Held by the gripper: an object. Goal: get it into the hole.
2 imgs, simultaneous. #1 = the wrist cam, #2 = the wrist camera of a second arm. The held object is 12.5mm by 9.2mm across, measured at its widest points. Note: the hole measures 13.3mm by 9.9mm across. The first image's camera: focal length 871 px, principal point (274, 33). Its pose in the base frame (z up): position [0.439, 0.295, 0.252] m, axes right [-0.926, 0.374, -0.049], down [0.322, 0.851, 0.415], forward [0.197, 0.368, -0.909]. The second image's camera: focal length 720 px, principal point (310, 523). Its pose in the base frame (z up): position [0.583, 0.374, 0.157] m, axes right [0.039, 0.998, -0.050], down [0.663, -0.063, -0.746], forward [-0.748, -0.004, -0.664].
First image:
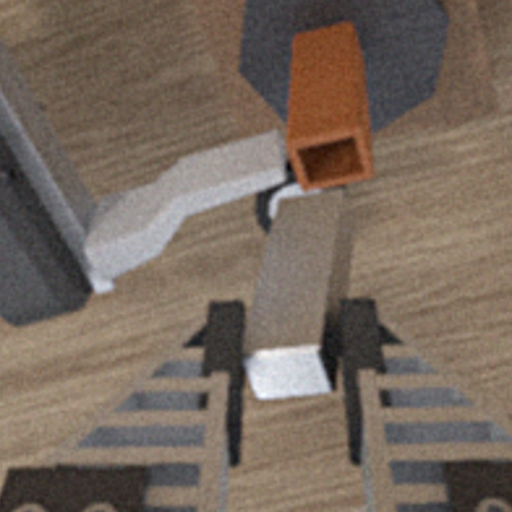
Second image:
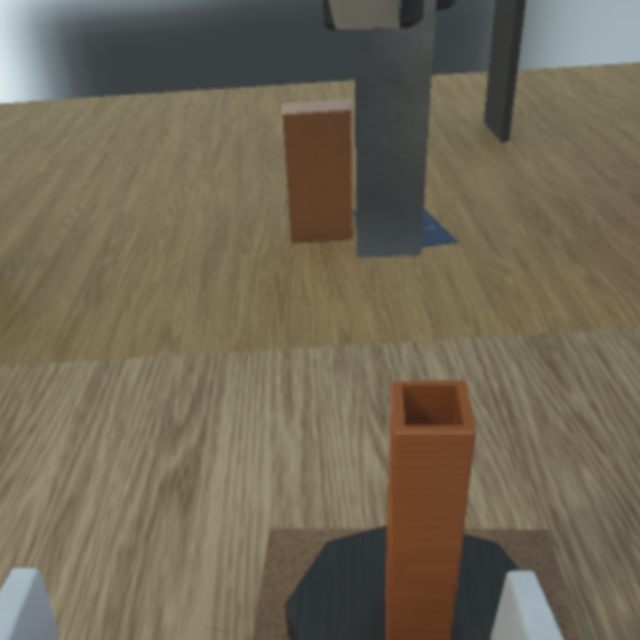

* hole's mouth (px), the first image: (330, 160)
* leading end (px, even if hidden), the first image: (317, 210)
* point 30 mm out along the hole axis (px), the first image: (332, 246)
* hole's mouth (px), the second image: (431, 404)
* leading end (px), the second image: (387, 238)
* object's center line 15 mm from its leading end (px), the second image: (389, 131)
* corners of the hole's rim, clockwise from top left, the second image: (402, 385), (456, 384), (463, 425), (404, 426)
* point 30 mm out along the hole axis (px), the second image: (444, 232)
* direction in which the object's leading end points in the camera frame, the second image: [0.06, 0.66, 0.74]
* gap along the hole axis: 29.6 mm
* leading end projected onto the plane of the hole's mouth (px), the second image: (384, 407)
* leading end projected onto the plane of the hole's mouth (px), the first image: (318, 130)

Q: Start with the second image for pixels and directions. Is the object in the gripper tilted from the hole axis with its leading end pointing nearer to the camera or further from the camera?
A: further

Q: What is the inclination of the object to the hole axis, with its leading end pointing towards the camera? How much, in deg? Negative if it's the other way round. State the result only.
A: -7

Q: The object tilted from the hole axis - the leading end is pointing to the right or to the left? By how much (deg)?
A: 0 degrees

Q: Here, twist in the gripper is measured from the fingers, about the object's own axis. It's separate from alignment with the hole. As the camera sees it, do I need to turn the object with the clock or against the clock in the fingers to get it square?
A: with

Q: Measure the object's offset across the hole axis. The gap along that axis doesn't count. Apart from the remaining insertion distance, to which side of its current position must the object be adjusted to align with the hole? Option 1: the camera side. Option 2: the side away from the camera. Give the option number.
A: 2

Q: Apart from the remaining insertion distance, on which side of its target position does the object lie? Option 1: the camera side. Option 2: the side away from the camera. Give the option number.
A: 1
